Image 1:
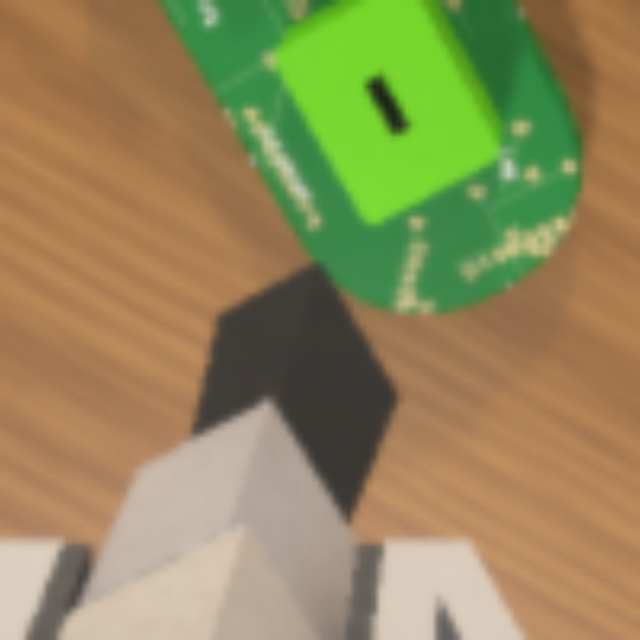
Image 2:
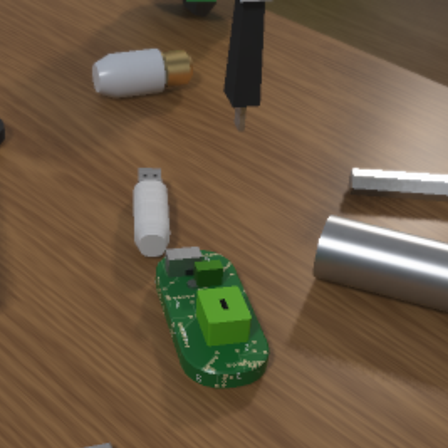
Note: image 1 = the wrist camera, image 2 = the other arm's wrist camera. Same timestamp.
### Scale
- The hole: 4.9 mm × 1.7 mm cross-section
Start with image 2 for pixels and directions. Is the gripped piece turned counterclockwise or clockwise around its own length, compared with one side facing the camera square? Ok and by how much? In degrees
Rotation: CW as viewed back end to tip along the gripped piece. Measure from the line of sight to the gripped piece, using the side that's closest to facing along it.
Can't tell exactly from this view: probably between 2° clockwise and 38° counterclockwise. I'd look again from closer, or from another side.

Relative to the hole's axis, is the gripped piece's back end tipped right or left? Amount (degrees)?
0°

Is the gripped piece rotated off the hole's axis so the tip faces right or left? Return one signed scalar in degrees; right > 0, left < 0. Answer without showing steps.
0

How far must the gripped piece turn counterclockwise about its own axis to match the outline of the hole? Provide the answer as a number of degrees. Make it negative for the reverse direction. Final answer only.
0

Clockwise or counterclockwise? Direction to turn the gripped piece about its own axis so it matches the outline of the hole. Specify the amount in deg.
0°
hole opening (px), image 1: (387, 105)
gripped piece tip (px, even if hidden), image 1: (322, 314)
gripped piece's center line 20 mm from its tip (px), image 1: (285, 436)
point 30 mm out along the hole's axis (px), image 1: (356, 207)
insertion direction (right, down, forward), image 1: [0.02, -0.46, 0.89]
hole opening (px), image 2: (223, 304)
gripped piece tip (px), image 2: (239, 127)
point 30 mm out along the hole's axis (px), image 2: (231, 212)
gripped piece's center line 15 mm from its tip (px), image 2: (244, 66)
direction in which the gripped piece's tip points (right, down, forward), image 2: [-0.03, 0.71, 0.70]
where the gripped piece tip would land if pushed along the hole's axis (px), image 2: (223, 304)
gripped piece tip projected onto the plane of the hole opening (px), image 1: (387, 105)
